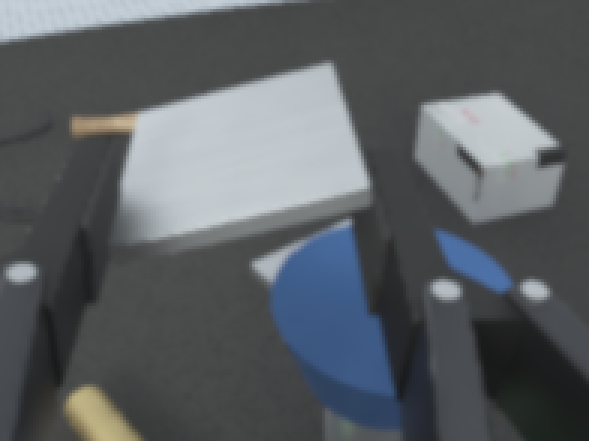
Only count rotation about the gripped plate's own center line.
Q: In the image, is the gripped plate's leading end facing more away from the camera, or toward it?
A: Away

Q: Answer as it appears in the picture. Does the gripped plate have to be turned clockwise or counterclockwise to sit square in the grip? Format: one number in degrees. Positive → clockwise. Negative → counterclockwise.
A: 17.9
